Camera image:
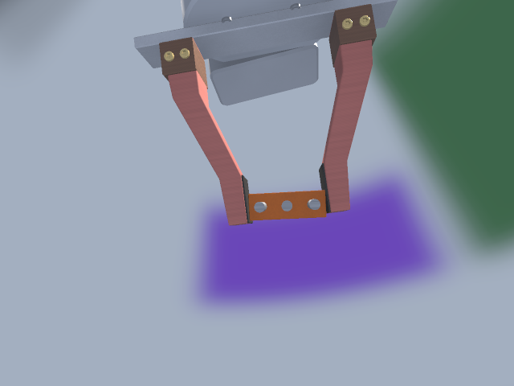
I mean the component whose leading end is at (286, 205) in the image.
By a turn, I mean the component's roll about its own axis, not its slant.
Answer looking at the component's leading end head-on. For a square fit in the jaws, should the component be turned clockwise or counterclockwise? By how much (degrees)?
5° counterclockwise

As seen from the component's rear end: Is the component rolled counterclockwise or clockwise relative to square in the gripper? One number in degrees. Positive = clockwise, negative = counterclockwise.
-5

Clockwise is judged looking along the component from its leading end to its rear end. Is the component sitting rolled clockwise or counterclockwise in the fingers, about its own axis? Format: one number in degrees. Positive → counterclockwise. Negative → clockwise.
-5

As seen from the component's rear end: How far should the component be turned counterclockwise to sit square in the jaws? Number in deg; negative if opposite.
-5
